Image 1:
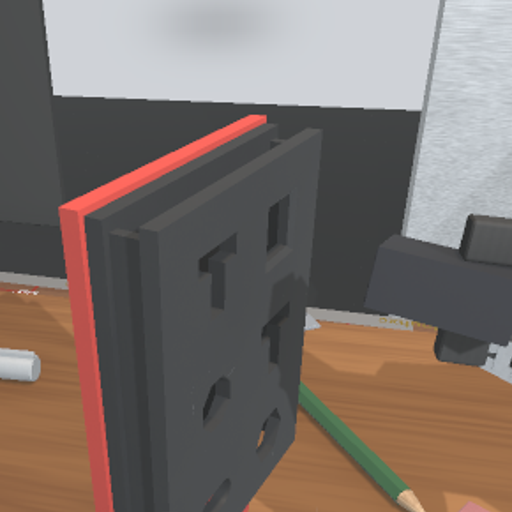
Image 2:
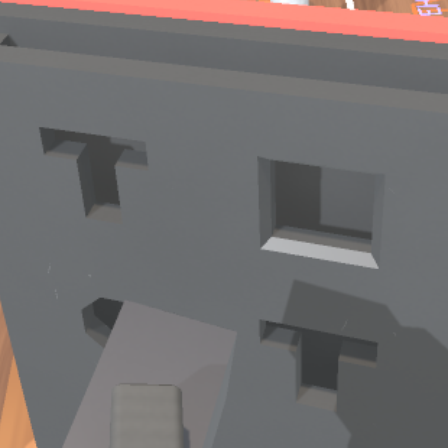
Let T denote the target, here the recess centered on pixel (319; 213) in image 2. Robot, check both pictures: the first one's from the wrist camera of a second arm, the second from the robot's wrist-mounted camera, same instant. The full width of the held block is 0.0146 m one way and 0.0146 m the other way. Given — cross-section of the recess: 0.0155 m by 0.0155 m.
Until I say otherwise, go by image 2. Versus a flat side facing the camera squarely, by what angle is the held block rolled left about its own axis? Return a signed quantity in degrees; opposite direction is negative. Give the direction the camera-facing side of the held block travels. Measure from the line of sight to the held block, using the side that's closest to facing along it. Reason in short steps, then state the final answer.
Across its tip, its midline runs from (124, 332) to (232, 364)
Square to the camera, that would run from (125, 327) to (230, 368)
So it's rolled about 8° left
So: 8
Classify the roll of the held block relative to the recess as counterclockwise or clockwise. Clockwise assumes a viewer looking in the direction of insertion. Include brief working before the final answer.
Across its tip, its midline runs from (124, 332) to (232, 364)
Matched to the recess, that would run from (124, 337) to (232, 358)
So it's rolled about 9° clockwise
So: clockwise
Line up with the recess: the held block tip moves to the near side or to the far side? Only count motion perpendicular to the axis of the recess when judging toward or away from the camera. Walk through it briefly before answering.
Image 2: tip at (177, 348), recess at (319, 213)
Image 1: tip at (378, 269), recess at (281, 230)
Let g be the gap along the axis, d the offset away from image 2's camera, and s the offset to the right in image 2
s ≈ -12.2 mm
In image 2 it looks 22.1 mm out along the axis: 0.67 g + 0.74 d + 0.05 s = 22.1
In image 1 it looks 4.8 mm across the axis (down is positive): 0.99 d - 0.14 s = 4.8
Solving: g = 30.4 mm, d = 3.1 mm
So: near side
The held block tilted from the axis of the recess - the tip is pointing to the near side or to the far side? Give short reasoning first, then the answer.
If it were straight, the held block would be seen about 52° from end-on
It's seen about 56° from end-on
Its tail end leans 56 - 52 = 4° to the far side, so its tip points to the near side
So: near side
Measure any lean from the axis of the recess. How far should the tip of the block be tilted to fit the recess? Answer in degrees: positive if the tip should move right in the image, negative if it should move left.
+2°
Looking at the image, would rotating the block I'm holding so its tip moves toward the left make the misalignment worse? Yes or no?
Yes
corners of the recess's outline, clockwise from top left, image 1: (271, 211), (295, 193), (291, 246), (268, 267)
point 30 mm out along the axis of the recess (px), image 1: (392, 251)
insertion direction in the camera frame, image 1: [-0.85, -0.27, 0.45]
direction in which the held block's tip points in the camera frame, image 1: [-0.86, -0.31, 0.40]
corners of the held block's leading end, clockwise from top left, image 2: (125, 297), (237, 329), (226, 395), (123, 364)
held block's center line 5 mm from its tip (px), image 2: (166, 379)
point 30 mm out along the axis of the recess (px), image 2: (273, 366)
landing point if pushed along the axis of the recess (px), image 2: (237, 200)
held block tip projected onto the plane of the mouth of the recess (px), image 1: (261, 245)
